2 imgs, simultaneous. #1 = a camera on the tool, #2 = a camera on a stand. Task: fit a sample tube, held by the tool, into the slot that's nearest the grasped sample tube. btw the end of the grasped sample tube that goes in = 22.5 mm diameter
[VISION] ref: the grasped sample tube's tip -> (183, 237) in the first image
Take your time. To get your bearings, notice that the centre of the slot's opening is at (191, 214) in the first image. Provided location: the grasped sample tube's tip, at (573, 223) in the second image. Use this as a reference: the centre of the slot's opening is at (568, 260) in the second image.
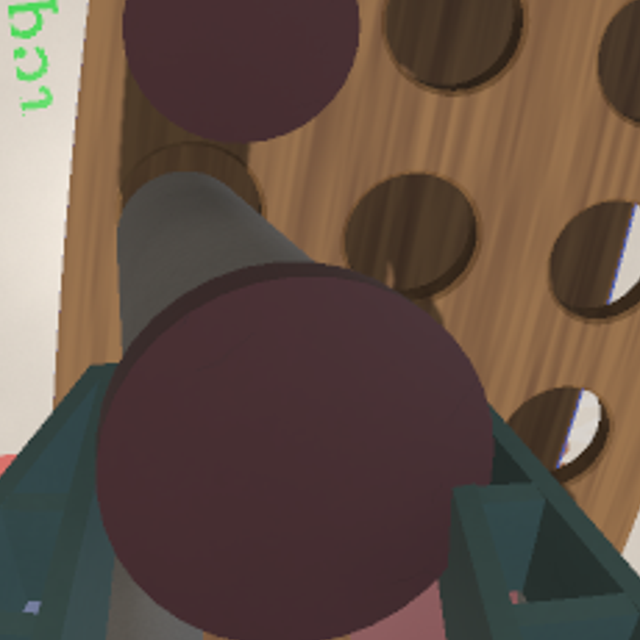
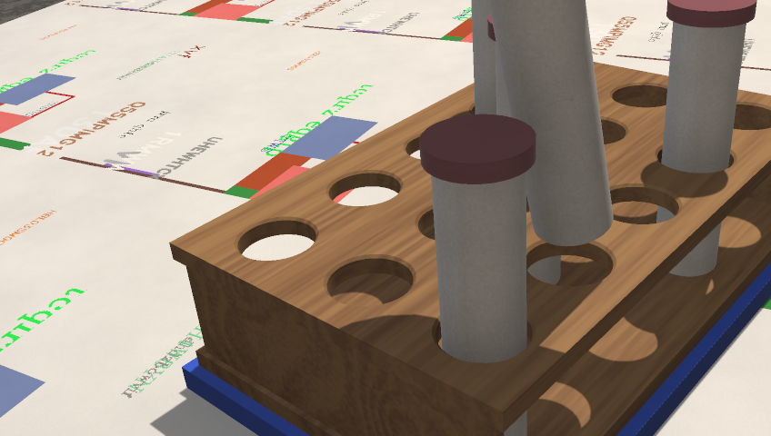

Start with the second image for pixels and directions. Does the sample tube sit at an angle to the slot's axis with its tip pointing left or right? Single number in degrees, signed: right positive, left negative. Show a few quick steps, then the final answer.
Tip at (573, 223)
50 mm back along its center line: (547, 69)
If it were straight, that would be at (577, 55)
The difference has a component of 29.1 px left
At about 4.01 px/mm, that's 29.1 / 4.01 = 7.3 mm
Its rear end leans asin(7.3 / 50) = 8° that way, so its tip points right
Answer: +8

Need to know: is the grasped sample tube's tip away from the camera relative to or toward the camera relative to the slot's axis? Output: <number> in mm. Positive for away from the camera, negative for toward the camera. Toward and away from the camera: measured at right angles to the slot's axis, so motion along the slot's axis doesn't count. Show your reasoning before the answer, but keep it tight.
The second image: tip at (573, 223), slot at (568, 260)
The first image: tip at (183, 237), slot at (191, 214)
Let g be the gap along the axis, d the offset away from the second image's camera, and s the offset to the right in the second image
s ≈ 1.0 mm
In the second image it looks 10.5 mm out along the axis: 0.84 g + 0.54 d = 10.5
In the first image it looks 3.8 mm out along the axis: 0.32 g + 0.88 d + 0.36 s = 3.8
Solving: g = 13.0 mm, d = -0.8 mm
Answer: -0.8

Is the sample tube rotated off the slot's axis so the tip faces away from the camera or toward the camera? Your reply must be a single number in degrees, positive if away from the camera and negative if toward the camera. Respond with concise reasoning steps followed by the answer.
If it were straight, the sample tube would be seen about 60° from end-on
It's seen about 52° from end-on
Its rear end leans 60 - 52 = 8° toward the camera, so its tip points away from the camera
Answer: +8

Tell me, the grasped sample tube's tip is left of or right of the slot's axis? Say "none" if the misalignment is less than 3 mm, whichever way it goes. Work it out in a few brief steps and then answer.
Tip at (573, 223), slot at (568, 260)
Gap along the axis ≈ 13.1 mm
Pushed straight in, it lands at (572, 261)
Its miss has a component of 3.6 px right
Scale that way ≈ 3.48 px/mm
Offset = 3.6 / 3.48 = 1.0 mm
Answer: none
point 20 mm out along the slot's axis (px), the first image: (192, 254)
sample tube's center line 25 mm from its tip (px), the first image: (197, 265)
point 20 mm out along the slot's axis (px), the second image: (569, 200)
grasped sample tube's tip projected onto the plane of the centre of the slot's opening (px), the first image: (183, 212)
